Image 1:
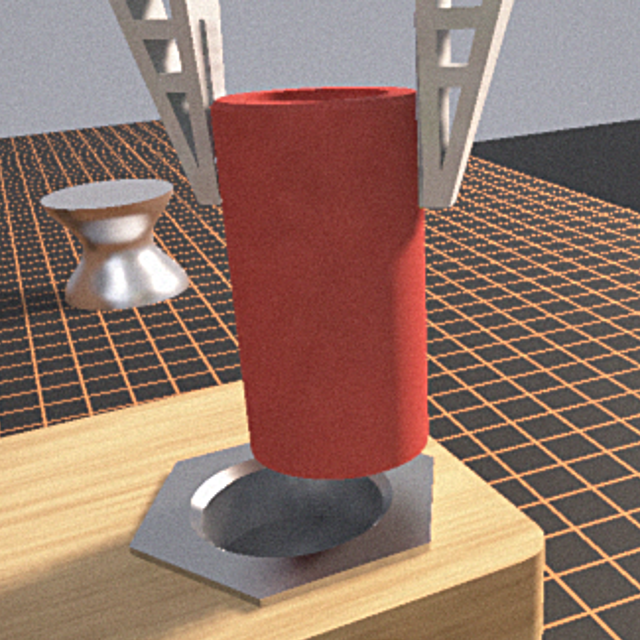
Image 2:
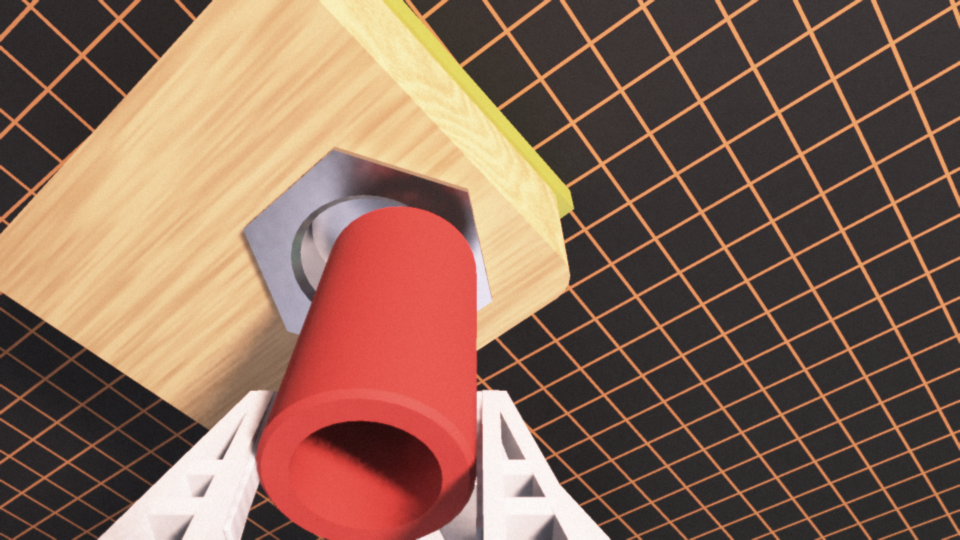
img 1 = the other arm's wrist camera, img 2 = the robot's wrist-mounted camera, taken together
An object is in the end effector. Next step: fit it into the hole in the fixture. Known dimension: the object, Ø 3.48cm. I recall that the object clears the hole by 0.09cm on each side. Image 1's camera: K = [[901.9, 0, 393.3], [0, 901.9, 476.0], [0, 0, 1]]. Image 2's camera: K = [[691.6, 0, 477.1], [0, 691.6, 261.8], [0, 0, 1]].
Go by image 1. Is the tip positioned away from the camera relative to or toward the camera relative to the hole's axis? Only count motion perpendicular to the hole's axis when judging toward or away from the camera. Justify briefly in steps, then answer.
Image 1: tip at (339, 438), hole at (291, 498)
Image 2: tip at (402, 273), hole at (371, 266)
Let g be the gap along the axis, d the offset away from image 1's camera, and s the offset to the right in image 1
s ≈ 10.8 mm
In image 1 it looks 10.4 mm out along the axis: 0.86 g + 0.51 d - 0.02 s = 10.4
In image 2 it looks -0.2 mm out along the axis: 0.57 g - 0.65 d - 0.51 s = -0.2
Solving: g = 11.3 mm, d = 1.7 mm
So: away
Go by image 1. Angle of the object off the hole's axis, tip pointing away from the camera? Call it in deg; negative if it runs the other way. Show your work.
Tip at (339, 438)
50 mm back along its center line: (321, 173)
If it were straight, that would be at (313, 176)
The difference has a component of 2.7 px away from the camera
At about 1.23 px/mm, that's 2.7 / 1.23 = 2.2 mm
Its back end leans asin(2.2 / 50) = 3° that way, so its tip points toward the camera
So: -3
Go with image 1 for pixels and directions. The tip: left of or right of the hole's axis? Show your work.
Tip at (339, 438), hole at (291, 498)
Gap along the axis ≈ 11.3 mm
Pushed straight in, it lands at (344, 488)
Its miss has a component of 54.1 px right
Scale that way ≈ 4.99 px/mm
Offset = 54.1 / 4.99 = 10.8 mm
So: right
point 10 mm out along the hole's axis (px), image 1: (285, 454)
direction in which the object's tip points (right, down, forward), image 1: [0.03, 0.89, 0.46]
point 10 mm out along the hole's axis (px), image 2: (365, 289)
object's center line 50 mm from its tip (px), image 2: (375, 422)
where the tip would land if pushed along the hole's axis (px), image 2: (407, 248)
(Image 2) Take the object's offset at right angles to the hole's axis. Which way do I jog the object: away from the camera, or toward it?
away
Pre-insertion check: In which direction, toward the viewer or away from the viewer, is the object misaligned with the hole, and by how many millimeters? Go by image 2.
Toward the viewer, 7.7 mm
